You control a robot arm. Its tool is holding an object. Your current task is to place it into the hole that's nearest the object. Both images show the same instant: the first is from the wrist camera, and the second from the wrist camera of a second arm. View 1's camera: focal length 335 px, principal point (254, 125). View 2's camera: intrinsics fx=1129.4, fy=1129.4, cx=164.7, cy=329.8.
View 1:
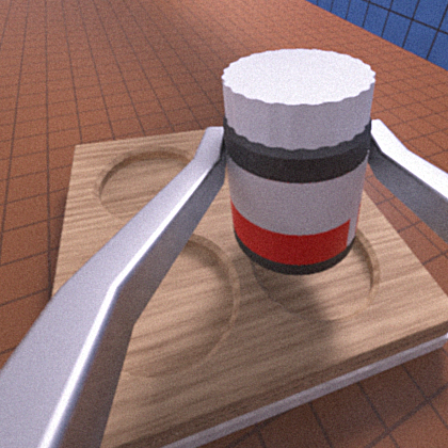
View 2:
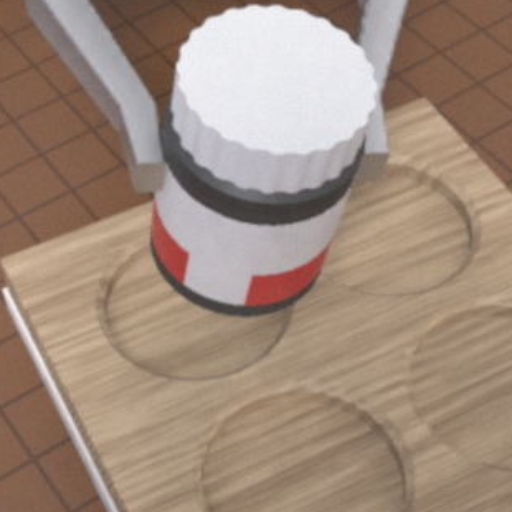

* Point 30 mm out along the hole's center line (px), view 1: (329, 202)
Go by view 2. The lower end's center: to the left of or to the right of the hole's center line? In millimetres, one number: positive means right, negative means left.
+11
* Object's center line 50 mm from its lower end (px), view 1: (296, 101)
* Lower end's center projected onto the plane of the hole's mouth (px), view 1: (286, 255)
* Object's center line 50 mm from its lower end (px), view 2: (269, 107)
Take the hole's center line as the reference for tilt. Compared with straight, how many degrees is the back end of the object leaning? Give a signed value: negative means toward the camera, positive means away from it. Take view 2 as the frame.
-4°
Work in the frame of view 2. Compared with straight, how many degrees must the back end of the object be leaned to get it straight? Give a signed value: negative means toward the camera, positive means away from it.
+4°
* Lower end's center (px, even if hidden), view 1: (293, 226)
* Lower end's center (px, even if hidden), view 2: (236, 247)
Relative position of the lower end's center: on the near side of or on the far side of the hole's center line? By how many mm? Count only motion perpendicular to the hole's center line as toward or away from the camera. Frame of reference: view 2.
Far side, 2 mm
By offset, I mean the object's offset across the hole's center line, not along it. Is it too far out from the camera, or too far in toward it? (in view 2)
Too far out from the camera, 2 mm.
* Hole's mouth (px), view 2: (194, 297)
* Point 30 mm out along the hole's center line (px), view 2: (191, 221)
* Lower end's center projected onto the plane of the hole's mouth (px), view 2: (235, 290)
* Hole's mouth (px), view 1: (313, 254)
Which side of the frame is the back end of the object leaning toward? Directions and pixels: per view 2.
Right
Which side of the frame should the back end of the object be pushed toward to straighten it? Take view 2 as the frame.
Left
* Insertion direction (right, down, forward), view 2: [0.04, 0.58, 0.81]
